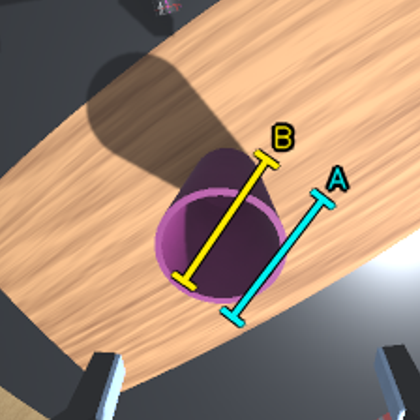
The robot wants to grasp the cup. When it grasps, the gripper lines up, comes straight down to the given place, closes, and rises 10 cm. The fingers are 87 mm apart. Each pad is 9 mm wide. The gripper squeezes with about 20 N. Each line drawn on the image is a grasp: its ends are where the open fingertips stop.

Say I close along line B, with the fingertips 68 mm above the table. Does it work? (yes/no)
yes
